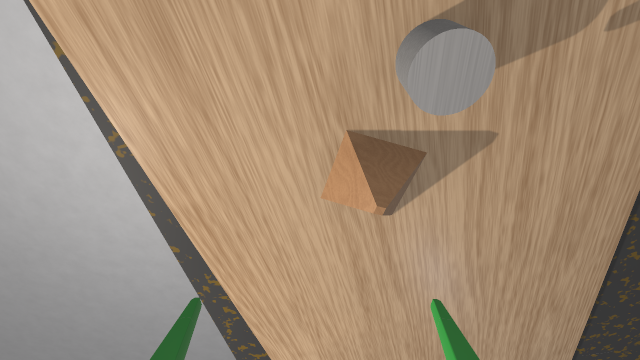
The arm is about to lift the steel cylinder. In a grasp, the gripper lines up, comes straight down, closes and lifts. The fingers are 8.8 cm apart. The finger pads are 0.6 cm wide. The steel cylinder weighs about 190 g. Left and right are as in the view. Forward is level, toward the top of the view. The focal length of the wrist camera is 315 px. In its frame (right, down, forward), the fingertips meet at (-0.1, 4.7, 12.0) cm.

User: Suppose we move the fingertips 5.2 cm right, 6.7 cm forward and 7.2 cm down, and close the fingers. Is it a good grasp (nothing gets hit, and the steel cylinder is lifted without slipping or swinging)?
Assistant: Yes

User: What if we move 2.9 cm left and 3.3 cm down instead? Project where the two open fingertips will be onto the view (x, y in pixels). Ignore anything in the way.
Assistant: (160, 238) and (347, 239)

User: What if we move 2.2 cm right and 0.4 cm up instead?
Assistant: (257, 310) and (493, 311)

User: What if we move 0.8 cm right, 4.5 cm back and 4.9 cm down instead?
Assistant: (256, 273) and (405, 274)
